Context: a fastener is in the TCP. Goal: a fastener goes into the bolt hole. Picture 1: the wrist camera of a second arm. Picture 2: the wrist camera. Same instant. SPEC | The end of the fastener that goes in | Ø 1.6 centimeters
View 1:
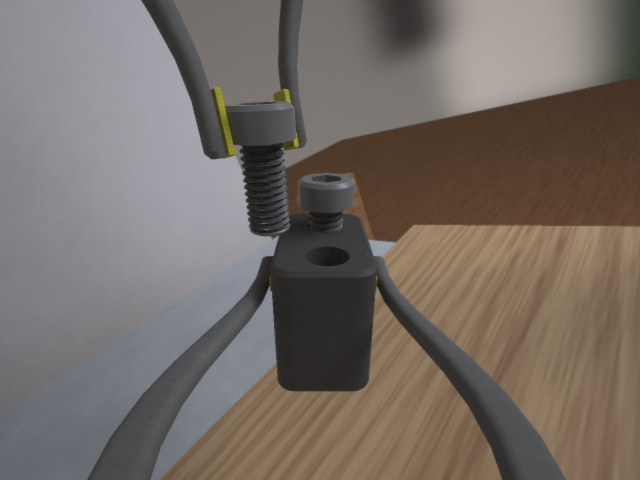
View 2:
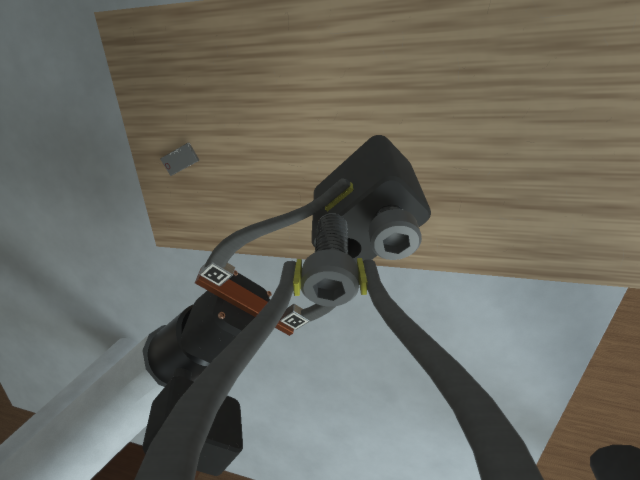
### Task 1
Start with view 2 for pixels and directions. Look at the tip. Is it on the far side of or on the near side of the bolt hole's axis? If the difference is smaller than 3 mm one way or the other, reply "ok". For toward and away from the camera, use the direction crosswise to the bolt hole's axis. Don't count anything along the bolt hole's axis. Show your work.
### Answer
View 2: tip at [332, 225], bolt hole at [347, 249]
View 1: tip at [270, 228], bolt hole at [327, 255]
Let g be the gap along the axis, d the offset away from view 2's camera, and s the offset to the right in view 2
s ≈ -7.3 mm
In view 2 it looks -13.1 mm out along the axis: 0.66 g + 0.76 d + 0.02 s = -13.1
In view 1 it looks 10.3 mm out along the axis: 0.9 g - 0.28 d + 0.34 s = 10.3
Solving: g = 7.0 mm, d = -23.1 mm
Answer: Near side
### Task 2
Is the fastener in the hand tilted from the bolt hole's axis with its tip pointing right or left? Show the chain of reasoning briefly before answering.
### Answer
Tip at [332, 225]
30 mm back along its center line: [330, 264]
If it were straight, that would be at [333, 264]
The difference has a component of 3.1 px left
At about 2.21 px/mm, that's 3.1 / 2.21 = 1.4 mm
Its rear end leans asin(1.4 / 30) = 3° that way, so its tip points right
Answer: Right
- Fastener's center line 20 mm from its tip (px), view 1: [264, 178]
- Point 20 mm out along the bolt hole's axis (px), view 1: [328, 204]
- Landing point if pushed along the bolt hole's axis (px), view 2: [332, 217]
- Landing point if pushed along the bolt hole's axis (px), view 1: [271, 244]
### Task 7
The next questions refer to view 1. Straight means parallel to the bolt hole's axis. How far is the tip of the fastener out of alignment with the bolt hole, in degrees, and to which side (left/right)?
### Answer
2 degrees, right
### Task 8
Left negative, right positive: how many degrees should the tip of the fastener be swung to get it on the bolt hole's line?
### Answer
-2°
